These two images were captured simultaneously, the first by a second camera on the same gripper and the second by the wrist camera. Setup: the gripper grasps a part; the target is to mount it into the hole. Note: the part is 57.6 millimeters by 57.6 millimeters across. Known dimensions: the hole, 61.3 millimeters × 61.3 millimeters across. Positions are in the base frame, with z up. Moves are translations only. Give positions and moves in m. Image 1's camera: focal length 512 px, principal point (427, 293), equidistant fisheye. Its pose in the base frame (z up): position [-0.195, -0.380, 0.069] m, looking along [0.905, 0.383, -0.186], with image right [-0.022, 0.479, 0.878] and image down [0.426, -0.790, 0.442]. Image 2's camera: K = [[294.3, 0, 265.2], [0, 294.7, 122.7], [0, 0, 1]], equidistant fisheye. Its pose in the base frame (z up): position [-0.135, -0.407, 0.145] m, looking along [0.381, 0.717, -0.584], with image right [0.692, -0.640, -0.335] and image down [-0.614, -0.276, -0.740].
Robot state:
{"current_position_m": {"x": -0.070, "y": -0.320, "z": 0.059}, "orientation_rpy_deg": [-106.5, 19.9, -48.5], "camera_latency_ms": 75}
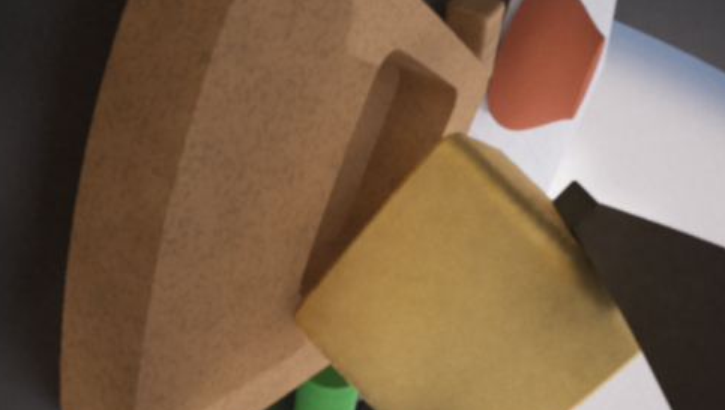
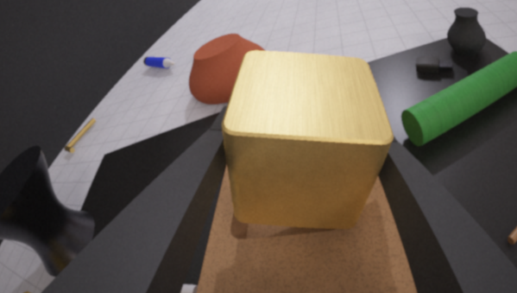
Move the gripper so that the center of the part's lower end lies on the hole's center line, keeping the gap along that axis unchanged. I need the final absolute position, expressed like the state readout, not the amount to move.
{"x": -0.073, "y": -0.311, "z": 0.059}
